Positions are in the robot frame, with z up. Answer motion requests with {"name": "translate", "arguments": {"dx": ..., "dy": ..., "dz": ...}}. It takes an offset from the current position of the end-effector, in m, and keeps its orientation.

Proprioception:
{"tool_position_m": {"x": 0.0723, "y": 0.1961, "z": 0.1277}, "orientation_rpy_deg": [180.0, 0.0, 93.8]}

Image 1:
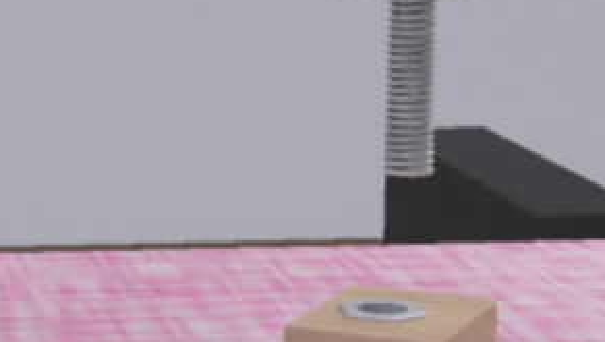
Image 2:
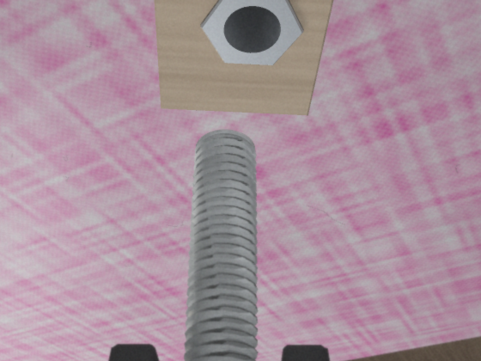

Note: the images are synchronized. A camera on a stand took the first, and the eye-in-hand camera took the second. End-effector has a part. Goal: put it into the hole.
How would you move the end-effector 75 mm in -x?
{"name": "translate", "arguments": {"dx": -0.0750, "dy": 0.0000, "dz": 0.0000}}
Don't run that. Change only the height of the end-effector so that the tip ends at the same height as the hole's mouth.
{"name": "translate", "arguments": {"dx": 0.0000, "dy": 0.0000, "dz": -0.0331}}
